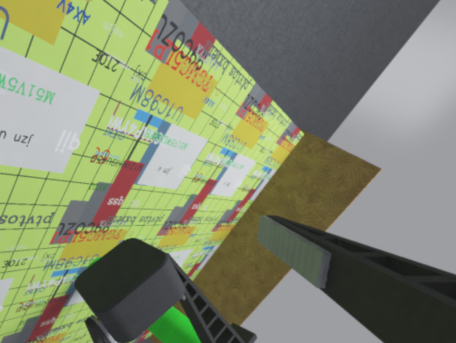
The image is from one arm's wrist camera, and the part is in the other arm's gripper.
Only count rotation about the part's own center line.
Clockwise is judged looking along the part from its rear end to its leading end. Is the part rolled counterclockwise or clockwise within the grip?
Counterclockwise
